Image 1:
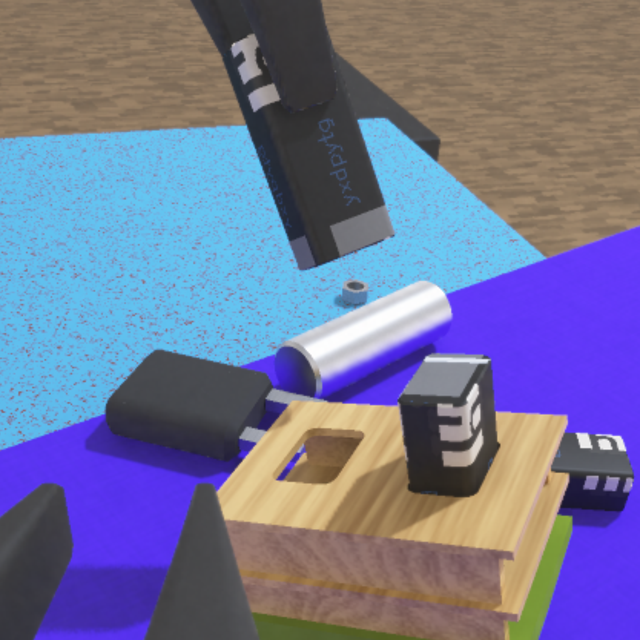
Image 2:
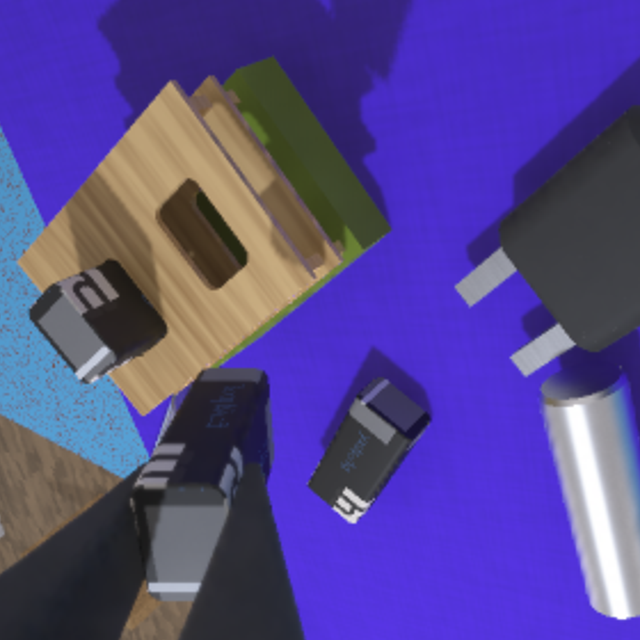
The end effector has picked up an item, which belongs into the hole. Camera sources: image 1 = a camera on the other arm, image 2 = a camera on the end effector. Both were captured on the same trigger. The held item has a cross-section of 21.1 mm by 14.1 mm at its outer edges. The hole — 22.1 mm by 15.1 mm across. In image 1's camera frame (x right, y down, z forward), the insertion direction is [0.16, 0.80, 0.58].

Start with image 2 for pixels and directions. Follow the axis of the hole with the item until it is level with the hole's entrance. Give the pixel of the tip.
(305, 362)
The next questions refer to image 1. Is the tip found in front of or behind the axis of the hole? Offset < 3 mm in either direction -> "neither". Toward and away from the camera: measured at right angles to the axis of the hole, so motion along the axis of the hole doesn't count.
Behind
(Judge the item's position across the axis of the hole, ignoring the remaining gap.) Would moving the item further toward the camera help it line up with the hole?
Yes
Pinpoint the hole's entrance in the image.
(319, 454)
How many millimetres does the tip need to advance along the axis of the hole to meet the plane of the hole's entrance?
32 mm
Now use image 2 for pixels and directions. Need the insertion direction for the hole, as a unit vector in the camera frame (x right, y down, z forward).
[0.35, -0.49, 0.80]
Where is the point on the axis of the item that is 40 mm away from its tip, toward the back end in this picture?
(196, 519)
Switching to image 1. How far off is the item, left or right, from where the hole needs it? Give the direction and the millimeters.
14 mm right
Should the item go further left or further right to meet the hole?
left
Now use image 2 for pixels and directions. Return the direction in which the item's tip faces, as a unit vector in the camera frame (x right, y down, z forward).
[0.00, -0.50, 0.87]
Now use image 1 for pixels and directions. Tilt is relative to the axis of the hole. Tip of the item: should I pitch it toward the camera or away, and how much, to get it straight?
Away, 18°
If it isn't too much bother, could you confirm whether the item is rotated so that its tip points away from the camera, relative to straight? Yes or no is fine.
No
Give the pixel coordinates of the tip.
(347, 254)
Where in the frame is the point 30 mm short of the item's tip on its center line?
(301, 121)
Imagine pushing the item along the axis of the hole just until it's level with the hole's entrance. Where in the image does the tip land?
(367, 377)
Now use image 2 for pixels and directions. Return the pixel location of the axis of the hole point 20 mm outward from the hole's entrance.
(149, 258)
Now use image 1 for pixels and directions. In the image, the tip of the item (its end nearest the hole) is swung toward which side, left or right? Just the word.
right
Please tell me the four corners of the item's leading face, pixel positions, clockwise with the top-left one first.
(299, 272), (372, 243), (397, 235), (320, 265)
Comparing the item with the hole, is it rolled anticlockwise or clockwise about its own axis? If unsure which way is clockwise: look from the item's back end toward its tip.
Clockwise
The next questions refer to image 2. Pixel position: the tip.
(237, 417)
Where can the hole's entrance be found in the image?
(201, 236)
